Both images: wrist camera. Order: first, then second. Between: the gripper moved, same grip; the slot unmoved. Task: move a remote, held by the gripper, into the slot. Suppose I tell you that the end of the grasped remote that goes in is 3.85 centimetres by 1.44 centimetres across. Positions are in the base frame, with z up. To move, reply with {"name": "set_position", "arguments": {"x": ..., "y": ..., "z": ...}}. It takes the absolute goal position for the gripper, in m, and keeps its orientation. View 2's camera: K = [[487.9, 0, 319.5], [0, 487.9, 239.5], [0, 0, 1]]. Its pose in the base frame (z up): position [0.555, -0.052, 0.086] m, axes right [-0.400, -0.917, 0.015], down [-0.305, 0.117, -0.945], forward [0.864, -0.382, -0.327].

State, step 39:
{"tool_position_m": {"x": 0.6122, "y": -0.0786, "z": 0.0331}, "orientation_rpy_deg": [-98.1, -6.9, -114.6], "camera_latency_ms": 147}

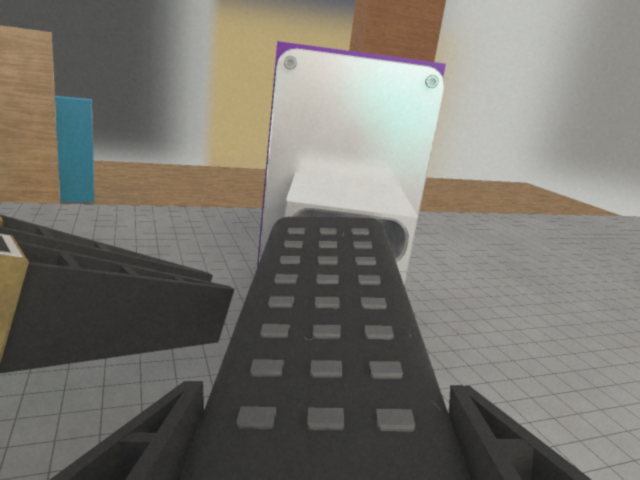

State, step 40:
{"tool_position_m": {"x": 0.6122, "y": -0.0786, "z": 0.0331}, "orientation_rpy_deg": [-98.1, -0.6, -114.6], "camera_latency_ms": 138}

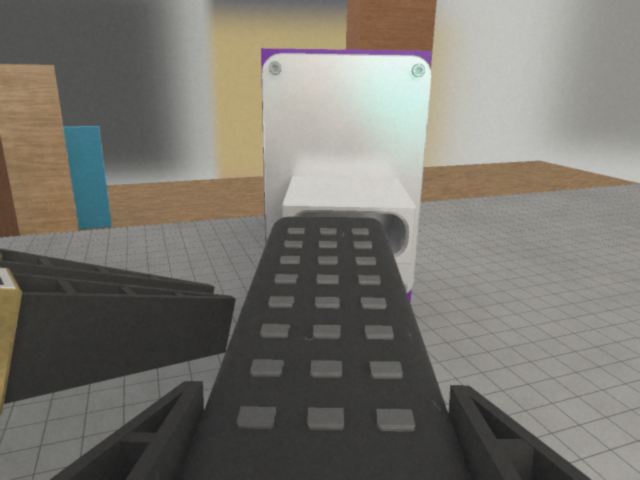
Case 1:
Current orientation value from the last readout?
[-98.1, -0.6, -114.6]
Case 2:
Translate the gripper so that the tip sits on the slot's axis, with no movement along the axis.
{"name": "set_position", "arguments": {"x": 0.6093, "y": -0.0848, "z": 0.0332}}
